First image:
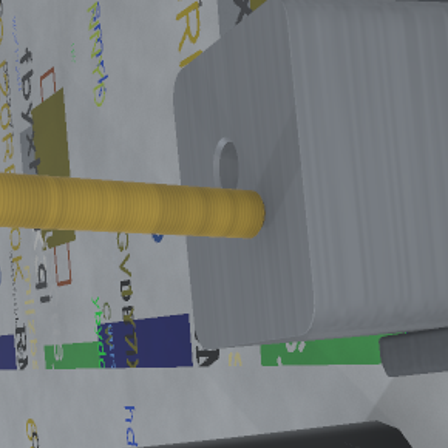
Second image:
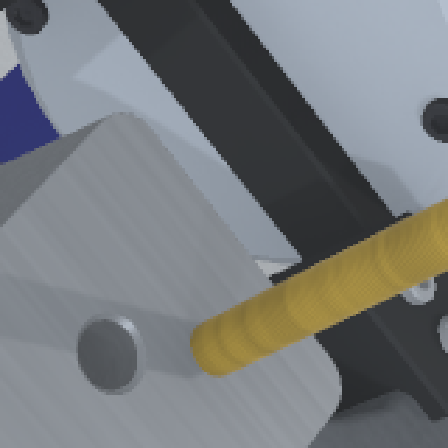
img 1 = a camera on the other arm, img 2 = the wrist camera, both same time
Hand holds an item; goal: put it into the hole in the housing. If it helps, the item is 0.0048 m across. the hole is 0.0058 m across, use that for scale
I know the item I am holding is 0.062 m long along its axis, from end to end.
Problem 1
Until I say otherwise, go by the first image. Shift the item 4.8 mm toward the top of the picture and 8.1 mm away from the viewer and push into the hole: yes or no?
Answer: No. Tilt the item's back end 5° toward the bottom of the picture and 8° away from the viewer, pivoting on its tip. Then make that move, and push it straight in.

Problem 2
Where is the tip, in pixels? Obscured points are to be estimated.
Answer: (255, 214)

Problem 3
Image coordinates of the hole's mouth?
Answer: (225, 169)

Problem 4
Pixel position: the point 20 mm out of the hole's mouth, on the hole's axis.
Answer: (44, 173)

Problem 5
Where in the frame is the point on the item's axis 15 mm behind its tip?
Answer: (123, 207)

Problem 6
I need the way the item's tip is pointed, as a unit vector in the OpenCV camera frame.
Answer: [0.87, -0.02, 0.50]

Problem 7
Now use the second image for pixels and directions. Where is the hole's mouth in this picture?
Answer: (111, 353)

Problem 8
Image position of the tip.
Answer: (208, 351)

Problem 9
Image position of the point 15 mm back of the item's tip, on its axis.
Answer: (330, 291)

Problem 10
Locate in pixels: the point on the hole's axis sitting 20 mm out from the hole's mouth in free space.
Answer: (263, 308)

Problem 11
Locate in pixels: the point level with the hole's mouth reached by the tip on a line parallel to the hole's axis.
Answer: (205, 352)

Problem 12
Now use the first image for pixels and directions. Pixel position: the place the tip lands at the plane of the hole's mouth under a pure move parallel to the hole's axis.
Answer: (259, 214)
